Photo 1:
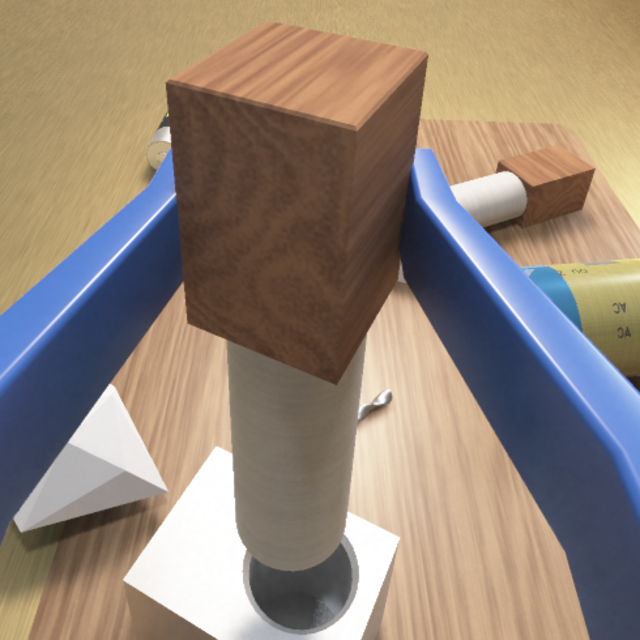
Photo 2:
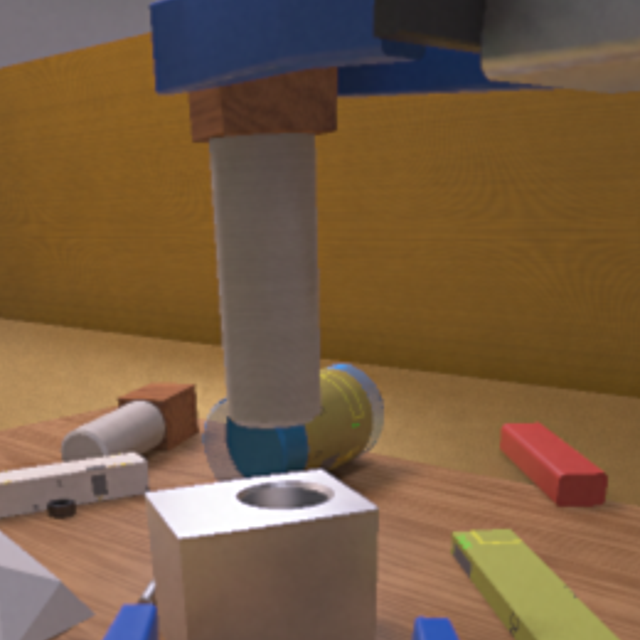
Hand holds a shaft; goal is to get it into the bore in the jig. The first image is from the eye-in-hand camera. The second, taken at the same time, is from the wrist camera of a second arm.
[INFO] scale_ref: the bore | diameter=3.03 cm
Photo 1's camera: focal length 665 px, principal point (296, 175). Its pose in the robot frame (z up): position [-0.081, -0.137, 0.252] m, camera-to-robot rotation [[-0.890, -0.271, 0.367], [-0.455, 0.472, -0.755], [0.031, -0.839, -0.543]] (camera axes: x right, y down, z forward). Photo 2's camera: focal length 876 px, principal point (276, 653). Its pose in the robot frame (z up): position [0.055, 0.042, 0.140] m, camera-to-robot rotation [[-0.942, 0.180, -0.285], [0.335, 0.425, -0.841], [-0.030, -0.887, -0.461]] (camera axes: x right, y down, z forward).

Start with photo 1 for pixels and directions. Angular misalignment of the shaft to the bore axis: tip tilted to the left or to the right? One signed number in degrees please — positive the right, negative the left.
+1
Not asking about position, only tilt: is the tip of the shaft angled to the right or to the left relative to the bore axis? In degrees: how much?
Right, 1°
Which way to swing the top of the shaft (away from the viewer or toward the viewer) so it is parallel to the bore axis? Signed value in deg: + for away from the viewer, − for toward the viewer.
-1
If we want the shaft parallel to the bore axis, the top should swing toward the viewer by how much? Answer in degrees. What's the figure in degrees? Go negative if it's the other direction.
+1
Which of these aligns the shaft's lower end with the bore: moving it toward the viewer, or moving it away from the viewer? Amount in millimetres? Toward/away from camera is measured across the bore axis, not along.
0.0 mm
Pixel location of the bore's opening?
(300, 568)
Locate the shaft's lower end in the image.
(290, 517)
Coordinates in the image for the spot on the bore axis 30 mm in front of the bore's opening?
(304, 510)
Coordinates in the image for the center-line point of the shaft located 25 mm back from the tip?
(292, 460)
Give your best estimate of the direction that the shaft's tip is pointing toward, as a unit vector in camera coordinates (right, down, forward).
[-0.02, 0.84, 0.53]
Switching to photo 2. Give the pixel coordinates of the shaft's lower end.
(274, 418)
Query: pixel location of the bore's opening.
(284, 494)
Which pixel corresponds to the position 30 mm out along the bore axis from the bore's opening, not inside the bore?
(282, 404)
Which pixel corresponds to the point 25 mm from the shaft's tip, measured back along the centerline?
(271, 336)
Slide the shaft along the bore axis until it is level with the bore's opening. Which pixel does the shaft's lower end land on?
(277, 497)
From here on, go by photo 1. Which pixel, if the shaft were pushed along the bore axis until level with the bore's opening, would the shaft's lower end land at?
(288, 567)
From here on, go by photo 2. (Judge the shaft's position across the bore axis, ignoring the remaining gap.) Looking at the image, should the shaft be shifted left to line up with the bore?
No
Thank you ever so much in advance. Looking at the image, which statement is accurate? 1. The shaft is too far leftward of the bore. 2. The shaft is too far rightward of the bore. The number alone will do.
1
